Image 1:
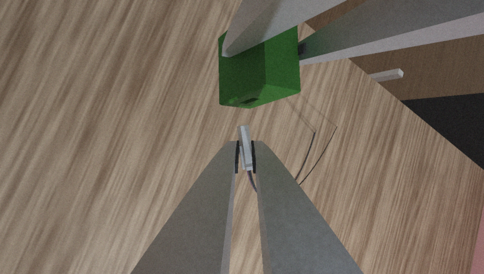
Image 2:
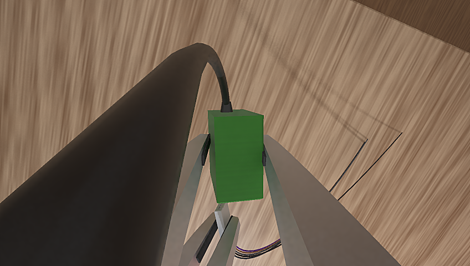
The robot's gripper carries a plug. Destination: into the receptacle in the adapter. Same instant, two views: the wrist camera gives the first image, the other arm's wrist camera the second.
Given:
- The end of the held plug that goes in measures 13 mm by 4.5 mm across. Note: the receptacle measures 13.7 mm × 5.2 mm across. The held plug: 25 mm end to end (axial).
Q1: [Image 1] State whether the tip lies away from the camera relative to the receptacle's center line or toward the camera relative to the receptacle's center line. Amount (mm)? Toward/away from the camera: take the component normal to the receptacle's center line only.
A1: 2.5 mm toward
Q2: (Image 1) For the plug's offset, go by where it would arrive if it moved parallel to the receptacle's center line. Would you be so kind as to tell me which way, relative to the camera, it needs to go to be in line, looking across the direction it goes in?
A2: Away from the camera
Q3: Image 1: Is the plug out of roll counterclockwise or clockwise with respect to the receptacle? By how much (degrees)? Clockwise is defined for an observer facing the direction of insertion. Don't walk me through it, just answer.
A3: 25° counterclockwise
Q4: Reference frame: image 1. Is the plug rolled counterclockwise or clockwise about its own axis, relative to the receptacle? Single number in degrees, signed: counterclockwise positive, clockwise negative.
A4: 25
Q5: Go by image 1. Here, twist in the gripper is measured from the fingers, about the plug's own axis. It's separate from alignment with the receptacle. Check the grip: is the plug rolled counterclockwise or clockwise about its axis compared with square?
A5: Clockwise
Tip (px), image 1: [242, 125]
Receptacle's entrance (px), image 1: [249, 101]
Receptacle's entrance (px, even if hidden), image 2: [228, 182]
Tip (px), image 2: [220, 205]
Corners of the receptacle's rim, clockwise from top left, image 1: [239, 102], [252, 97], [260, 98], [246, 103]
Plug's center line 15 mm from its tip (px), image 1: [246, 151]
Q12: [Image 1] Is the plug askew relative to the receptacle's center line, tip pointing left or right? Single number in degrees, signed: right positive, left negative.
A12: -7
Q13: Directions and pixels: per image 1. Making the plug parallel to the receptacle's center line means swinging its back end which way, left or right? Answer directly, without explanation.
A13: Left
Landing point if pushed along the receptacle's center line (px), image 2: [220, 183]
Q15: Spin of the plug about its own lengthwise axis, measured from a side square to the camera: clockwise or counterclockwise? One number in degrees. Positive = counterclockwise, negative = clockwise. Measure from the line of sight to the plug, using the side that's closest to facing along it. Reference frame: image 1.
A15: -10
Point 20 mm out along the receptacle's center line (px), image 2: [229, 212]
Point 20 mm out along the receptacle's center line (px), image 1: [250, 134]
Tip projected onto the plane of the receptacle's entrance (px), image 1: [241, 100]
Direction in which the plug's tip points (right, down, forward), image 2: [-0.18, -0.95, -0.24]
